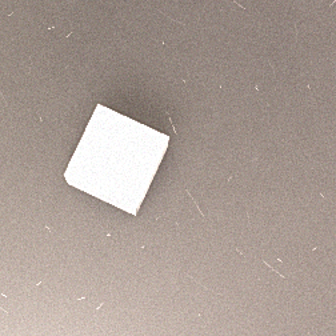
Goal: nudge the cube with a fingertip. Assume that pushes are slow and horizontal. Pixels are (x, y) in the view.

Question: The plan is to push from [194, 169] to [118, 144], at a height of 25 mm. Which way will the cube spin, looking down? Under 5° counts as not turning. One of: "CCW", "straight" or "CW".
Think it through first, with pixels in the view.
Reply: In the view, it goes mostly left.
The center of mass is at [117, 160].
The push's line passes above the center of mass.
Pushing left, above the center of mass, turns it counterclockwise.
Answer: CCW
